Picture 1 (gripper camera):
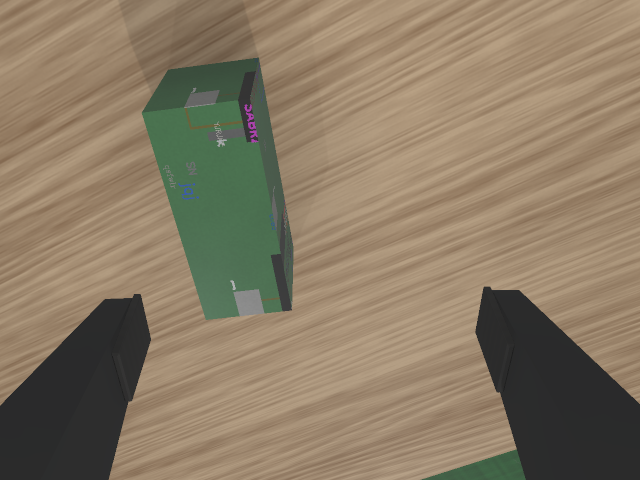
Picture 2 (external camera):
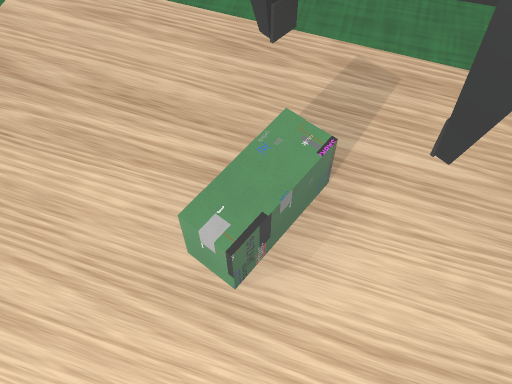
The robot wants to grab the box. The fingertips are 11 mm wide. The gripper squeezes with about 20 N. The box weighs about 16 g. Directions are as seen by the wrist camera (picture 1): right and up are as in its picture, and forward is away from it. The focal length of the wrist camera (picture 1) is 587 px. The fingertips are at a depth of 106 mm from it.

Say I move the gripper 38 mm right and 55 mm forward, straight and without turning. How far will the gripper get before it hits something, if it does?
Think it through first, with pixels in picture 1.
Path of the gripper's tip: (313, 313) to (453, 289)
Height above the table: 91 mm to 47 mm
Nothing is in the way.
Answer: All the way

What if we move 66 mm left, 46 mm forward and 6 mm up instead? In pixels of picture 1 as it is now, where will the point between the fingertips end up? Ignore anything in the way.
(61, 268)

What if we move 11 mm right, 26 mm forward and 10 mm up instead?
(363, 255)

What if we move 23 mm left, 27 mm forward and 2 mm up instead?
(215, 290)

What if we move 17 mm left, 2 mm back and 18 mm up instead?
(218, 210)

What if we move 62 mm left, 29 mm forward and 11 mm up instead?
(43, 248)

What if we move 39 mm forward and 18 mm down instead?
(315, 367)

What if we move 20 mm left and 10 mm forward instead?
(214, 306)
